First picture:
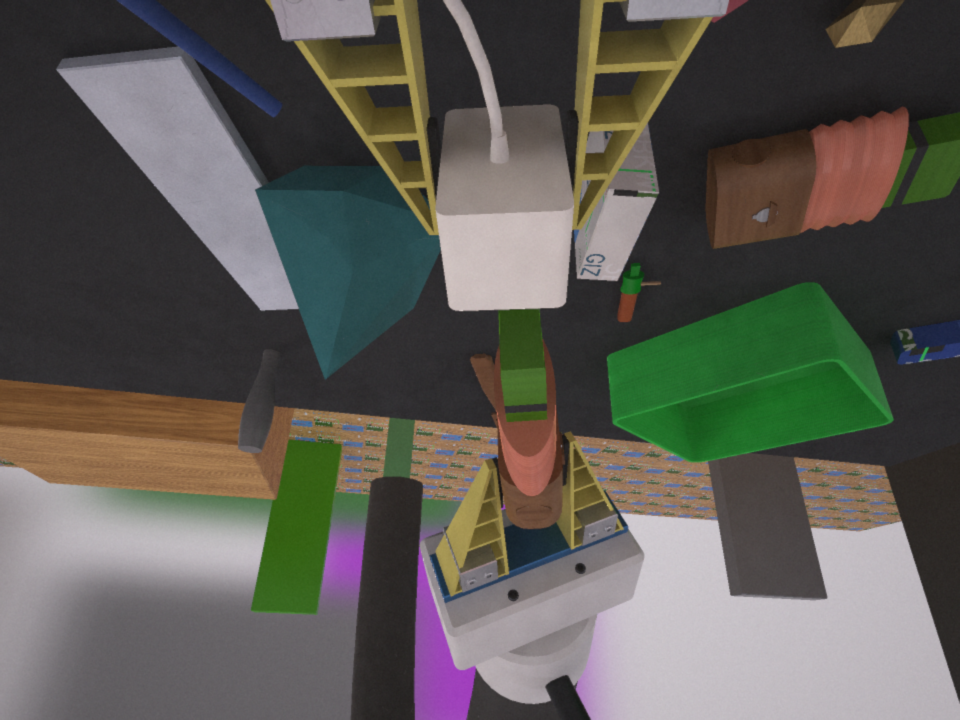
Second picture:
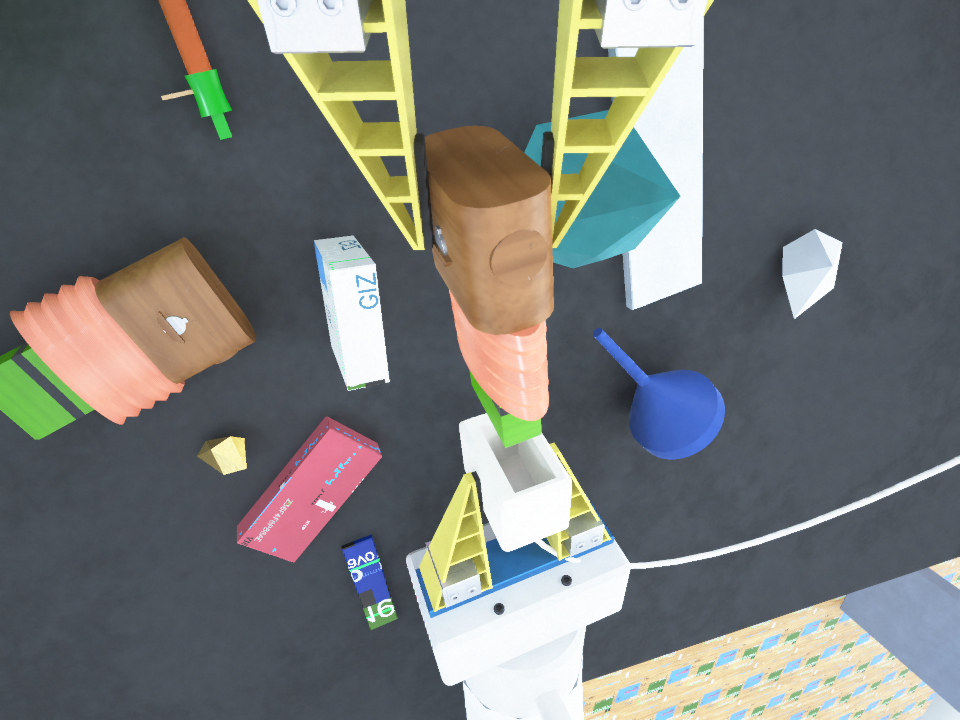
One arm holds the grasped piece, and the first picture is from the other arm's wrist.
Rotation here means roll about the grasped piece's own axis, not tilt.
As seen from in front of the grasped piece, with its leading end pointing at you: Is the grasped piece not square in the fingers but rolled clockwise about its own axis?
yes
